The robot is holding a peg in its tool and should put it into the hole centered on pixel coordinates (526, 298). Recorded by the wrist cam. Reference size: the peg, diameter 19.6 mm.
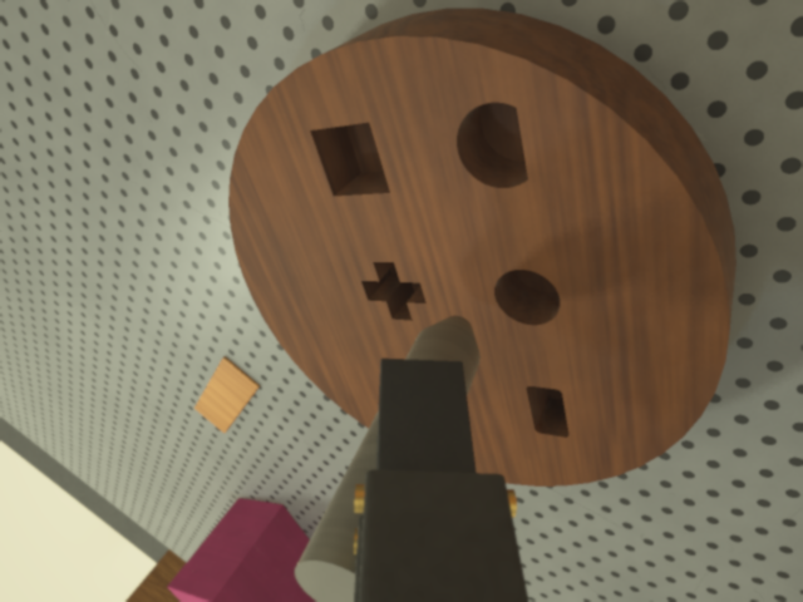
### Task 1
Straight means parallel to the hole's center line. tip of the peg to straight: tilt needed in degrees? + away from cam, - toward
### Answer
-4°
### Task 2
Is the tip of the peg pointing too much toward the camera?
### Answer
No
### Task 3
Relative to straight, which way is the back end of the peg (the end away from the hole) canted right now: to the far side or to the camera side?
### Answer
Camera side
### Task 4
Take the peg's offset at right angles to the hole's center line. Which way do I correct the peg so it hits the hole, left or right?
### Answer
right
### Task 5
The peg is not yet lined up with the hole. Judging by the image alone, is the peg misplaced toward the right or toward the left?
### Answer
Toward the left
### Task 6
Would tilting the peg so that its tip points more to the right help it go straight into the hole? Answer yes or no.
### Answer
yes
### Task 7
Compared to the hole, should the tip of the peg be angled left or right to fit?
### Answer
Right.
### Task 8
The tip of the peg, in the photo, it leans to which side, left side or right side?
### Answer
left
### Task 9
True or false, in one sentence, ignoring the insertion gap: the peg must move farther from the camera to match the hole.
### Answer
False, it must not move farther from the camera.
